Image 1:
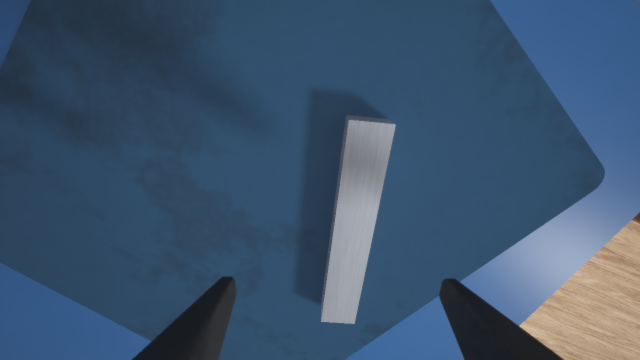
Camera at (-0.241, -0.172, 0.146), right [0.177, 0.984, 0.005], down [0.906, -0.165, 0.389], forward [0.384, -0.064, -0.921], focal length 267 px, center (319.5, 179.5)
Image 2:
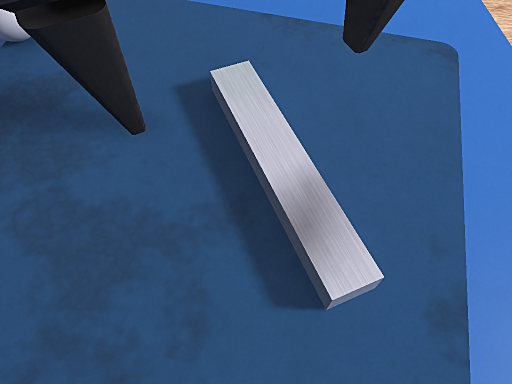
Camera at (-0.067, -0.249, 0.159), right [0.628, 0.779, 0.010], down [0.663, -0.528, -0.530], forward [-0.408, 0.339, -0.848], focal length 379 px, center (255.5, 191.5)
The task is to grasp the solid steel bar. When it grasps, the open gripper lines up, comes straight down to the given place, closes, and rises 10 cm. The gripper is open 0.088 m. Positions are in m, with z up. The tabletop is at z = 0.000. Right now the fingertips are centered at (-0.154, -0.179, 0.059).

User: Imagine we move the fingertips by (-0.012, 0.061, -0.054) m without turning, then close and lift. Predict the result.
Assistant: A finger hits the solid steel bar on the way in.

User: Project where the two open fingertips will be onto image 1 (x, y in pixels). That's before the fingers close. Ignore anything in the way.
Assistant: (356, 185) and (506, 187)

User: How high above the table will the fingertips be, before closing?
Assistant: 0.005 m

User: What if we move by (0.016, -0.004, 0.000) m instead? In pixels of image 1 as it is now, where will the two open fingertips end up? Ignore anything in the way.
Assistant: (237, 314) and (431, 315)

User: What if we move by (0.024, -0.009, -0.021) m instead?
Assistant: (243, 293) and (406, 294)
